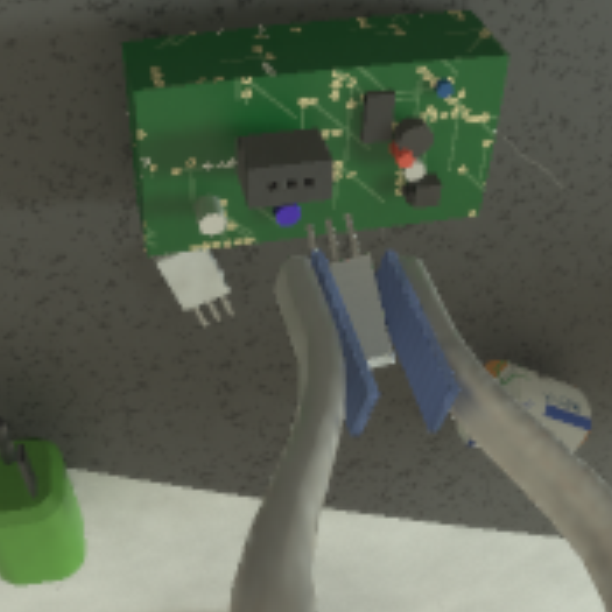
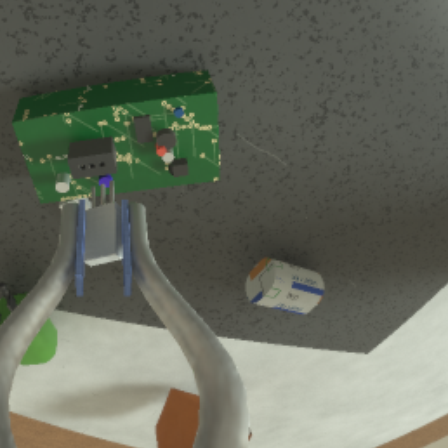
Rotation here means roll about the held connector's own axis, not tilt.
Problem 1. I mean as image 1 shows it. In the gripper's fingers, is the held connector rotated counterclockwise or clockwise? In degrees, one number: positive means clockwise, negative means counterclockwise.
-31
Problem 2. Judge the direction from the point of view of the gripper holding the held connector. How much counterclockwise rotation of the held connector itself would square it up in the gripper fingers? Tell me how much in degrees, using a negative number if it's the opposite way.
-31
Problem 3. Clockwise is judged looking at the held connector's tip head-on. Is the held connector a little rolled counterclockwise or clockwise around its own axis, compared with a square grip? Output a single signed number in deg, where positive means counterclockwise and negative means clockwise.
-31
